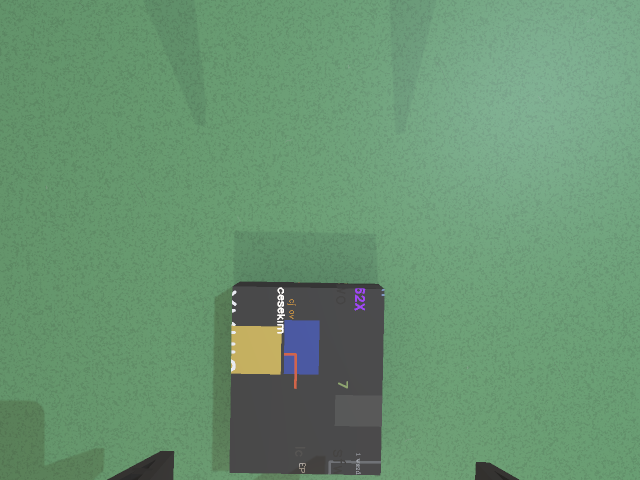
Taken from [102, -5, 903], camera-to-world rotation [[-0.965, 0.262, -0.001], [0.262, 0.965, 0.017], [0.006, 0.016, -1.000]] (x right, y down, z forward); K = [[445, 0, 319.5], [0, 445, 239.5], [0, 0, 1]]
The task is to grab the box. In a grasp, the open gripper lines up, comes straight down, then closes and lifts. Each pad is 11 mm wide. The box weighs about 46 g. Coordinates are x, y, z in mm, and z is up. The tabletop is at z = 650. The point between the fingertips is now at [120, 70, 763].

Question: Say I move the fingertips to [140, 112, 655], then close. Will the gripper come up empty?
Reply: No

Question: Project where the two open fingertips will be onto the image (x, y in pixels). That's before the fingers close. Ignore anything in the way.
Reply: [221, 448] and [392, 454]

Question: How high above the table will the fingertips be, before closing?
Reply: 5 mm
